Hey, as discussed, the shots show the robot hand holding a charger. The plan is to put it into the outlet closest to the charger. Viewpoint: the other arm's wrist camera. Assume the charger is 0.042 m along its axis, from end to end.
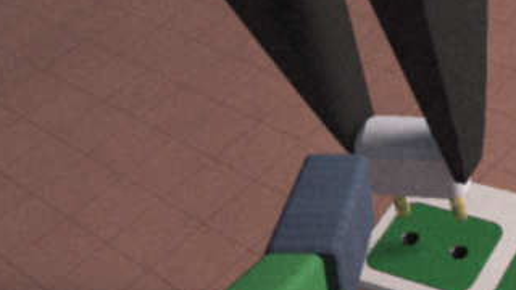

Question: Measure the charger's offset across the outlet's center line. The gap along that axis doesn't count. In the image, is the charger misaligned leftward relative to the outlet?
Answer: No

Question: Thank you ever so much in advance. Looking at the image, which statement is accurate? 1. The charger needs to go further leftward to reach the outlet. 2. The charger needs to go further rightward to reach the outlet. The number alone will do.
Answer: 1

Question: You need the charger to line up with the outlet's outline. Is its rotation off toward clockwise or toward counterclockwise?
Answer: It's off toward counterclockwise.

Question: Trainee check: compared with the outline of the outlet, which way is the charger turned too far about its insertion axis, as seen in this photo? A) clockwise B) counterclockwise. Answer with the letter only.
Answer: B

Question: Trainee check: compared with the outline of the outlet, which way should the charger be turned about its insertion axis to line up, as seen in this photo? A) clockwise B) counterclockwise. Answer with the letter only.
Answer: A

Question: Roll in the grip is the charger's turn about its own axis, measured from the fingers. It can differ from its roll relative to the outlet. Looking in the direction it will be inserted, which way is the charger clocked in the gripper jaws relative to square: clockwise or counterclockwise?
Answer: Counterclockwise

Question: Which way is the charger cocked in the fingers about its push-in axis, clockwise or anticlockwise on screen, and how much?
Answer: anticlockwise, 16°

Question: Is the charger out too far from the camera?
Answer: Yes

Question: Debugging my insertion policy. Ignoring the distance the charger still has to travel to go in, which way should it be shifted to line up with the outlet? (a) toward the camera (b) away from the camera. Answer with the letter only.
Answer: a

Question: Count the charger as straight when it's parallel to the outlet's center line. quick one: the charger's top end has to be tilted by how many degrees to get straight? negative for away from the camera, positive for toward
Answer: -7°

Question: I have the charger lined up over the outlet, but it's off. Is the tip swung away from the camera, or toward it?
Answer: Away from the camera.

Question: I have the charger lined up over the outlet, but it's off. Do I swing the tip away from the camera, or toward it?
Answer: Toward the camera.
